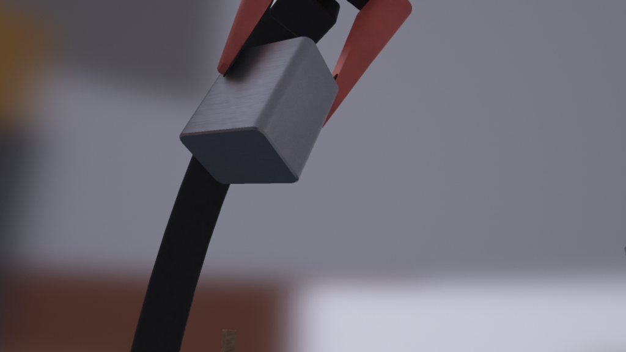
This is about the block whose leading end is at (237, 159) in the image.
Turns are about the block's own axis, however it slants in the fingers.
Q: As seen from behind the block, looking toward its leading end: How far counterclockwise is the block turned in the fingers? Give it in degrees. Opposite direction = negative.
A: 31
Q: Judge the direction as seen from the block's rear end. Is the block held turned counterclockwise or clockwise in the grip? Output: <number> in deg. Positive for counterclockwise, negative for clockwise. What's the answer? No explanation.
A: 31
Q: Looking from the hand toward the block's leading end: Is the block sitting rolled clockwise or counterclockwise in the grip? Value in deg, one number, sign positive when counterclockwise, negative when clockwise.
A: 31
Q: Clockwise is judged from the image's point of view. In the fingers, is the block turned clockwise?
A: yes
